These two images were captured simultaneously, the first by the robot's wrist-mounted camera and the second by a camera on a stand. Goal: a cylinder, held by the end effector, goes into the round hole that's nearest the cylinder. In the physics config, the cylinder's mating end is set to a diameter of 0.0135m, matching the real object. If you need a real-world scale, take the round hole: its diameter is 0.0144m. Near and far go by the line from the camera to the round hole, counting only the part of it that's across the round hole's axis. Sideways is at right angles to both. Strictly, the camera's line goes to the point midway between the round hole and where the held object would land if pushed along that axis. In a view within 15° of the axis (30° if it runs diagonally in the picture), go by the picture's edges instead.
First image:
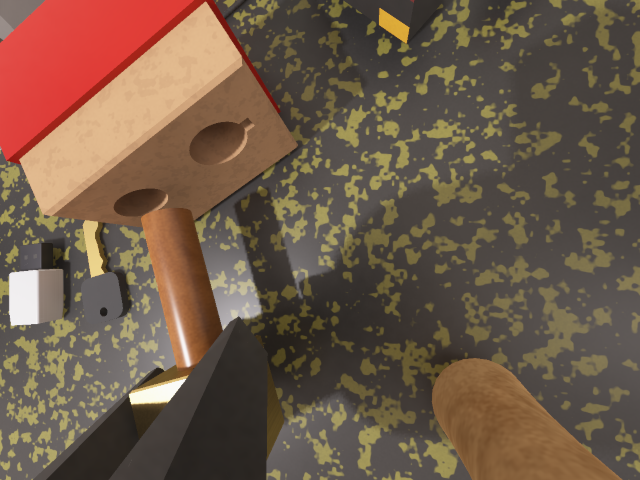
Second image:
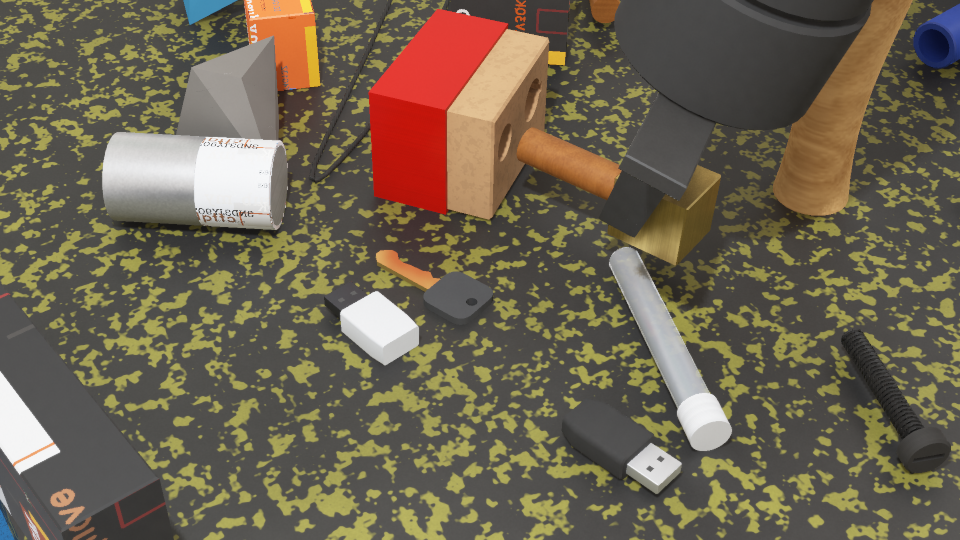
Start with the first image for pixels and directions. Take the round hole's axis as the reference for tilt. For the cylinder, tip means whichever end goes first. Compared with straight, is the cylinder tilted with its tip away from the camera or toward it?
It's tilted with its tip toward the camera.

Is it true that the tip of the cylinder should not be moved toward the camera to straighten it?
Yes

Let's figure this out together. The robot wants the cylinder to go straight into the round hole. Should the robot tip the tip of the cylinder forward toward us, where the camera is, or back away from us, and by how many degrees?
Back away from us, 9 degrees.

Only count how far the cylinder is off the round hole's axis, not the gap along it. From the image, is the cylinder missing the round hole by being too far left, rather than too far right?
No

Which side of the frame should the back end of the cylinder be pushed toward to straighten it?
Right

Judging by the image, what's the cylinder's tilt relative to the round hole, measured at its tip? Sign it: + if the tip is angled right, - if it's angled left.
11°
